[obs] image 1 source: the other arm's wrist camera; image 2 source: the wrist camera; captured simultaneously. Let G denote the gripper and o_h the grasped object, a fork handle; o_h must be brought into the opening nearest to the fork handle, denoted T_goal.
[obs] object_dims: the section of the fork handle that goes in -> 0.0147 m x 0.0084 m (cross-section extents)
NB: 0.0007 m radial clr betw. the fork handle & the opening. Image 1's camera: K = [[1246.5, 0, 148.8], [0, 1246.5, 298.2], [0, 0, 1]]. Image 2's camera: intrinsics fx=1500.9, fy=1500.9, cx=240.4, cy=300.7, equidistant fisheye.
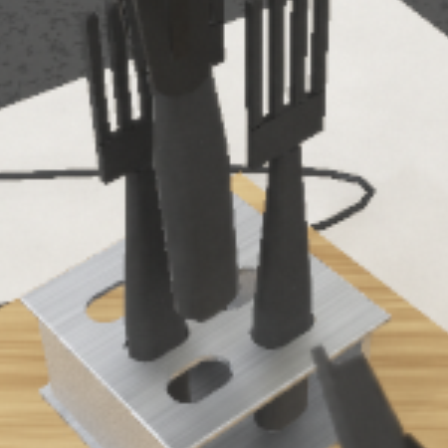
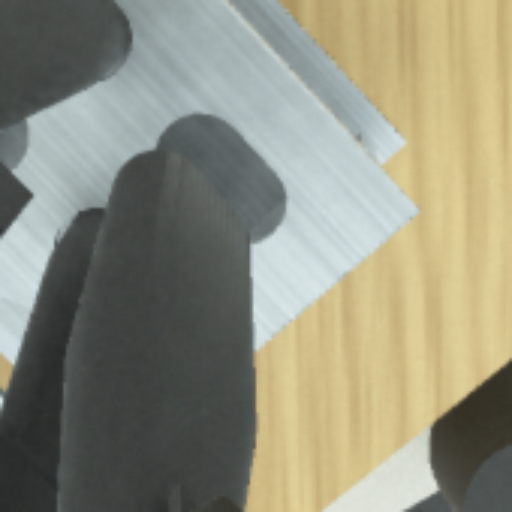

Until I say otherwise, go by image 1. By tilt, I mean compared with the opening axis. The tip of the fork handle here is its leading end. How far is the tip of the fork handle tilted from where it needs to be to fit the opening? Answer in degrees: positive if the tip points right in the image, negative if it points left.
+2°
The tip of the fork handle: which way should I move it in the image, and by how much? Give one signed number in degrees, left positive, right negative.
2°
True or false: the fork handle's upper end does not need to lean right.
false
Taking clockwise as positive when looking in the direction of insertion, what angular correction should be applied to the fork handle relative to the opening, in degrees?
-2°
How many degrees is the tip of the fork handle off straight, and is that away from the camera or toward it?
4°, away from the camera
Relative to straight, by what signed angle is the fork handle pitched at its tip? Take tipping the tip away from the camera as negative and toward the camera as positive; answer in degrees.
-4°
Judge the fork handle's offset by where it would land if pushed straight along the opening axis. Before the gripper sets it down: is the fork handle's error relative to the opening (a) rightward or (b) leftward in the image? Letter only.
a
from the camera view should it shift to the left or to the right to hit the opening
to the left
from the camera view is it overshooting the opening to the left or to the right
to the right
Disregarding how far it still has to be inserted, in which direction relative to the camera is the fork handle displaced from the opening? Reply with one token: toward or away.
away
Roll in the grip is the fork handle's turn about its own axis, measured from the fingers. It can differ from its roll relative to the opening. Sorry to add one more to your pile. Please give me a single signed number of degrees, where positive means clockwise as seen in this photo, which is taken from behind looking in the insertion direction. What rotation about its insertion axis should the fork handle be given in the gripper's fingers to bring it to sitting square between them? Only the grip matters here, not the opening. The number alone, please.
13
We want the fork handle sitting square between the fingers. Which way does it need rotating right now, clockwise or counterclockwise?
It needs rotating clockwise, by 13°.
